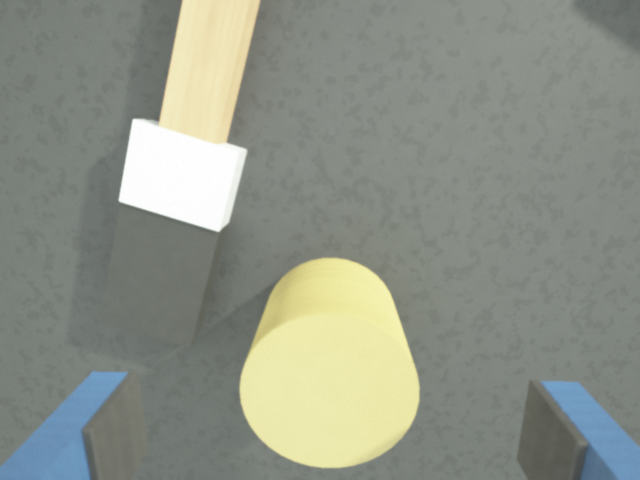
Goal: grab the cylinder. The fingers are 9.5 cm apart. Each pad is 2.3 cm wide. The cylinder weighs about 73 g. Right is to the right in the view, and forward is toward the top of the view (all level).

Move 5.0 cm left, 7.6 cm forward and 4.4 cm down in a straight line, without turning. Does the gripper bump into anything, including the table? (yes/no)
no
